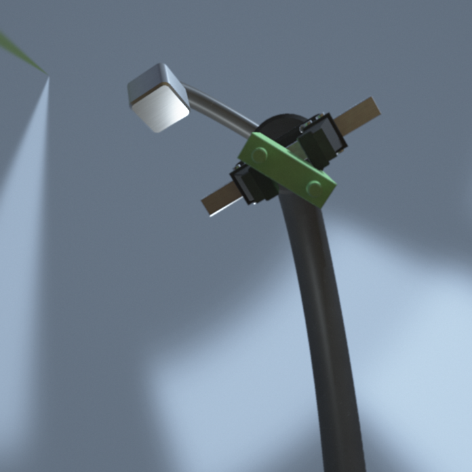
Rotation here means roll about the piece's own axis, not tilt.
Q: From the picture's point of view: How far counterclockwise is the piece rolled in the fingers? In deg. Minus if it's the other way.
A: 28
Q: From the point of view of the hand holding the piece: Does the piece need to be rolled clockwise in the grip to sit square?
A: no
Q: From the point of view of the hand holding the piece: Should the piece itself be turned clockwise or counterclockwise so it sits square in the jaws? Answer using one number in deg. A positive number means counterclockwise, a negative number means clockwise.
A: 28
